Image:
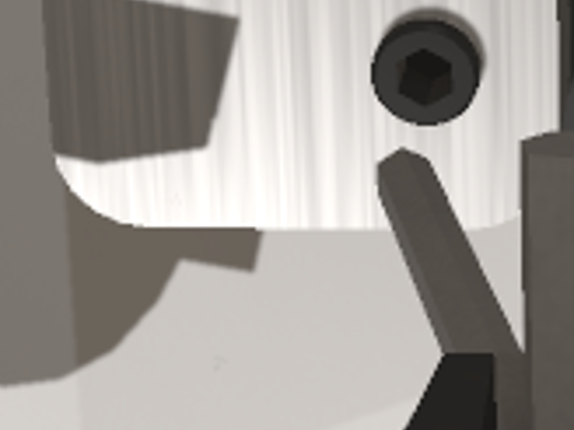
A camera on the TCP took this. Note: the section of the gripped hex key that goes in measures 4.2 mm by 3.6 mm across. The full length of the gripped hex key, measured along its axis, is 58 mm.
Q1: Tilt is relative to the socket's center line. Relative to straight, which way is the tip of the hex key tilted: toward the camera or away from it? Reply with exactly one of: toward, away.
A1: away

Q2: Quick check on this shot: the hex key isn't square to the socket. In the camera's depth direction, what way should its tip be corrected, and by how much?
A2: Toward the camera, 11°

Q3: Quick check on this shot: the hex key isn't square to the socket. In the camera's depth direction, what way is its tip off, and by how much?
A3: Away from the camera, 11°

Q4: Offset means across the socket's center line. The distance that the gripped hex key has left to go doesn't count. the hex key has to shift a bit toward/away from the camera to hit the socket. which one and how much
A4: toward, 1.4 mm

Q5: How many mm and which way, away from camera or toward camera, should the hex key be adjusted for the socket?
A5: 1.4 mm toward the camera.

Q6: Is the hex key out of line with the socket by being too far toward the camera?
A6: No

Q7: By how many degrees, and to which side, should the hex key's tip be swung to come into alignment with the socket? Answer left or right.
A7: 13 degrees, right

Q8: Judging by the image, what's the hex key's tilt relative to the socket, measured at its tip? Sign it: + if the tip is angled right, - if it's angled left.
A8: -13°
